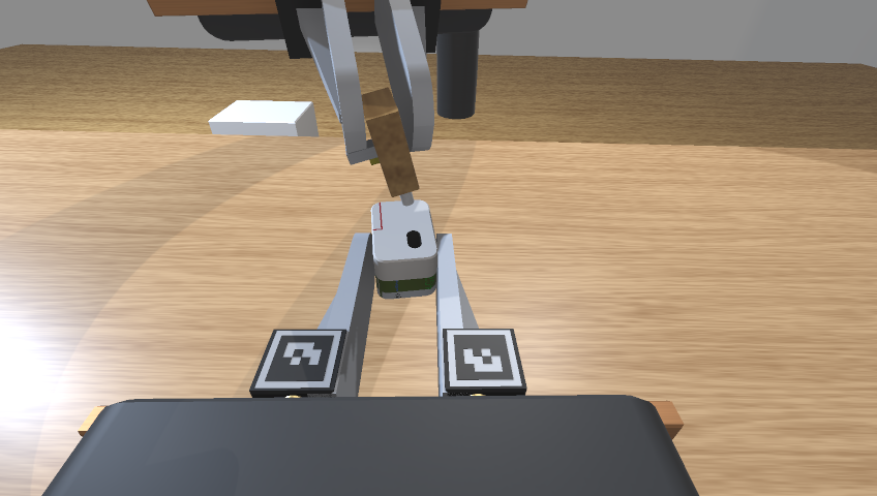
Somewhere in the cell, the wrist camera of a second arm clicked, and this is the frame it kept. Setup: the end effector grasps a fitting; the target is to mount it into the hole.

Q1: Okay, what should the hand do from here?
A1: Tilt the fitting's tail end 13° to the right and 3° nearer to the camera, pivoting on its tip. Turn it 5° clockwise, as seen from its tail end. Shift the fitting 0.0019 m to the right and 0.0019 m further from the camera. Then push it straight in.

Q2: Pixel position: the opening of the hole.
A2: [414, 239]

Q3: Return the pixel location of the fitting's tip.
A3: [407, 199]

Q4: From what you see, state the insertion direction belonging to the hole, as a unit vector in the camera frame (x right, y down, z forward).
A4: [-0.05, 0.69, 0.72]

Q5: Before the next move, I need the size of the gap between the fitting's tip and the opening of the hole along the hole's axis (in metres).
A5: 0.0174 m

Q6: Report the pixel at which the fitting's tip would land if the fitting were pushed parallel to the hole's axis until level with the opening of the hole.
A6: [407, 243]
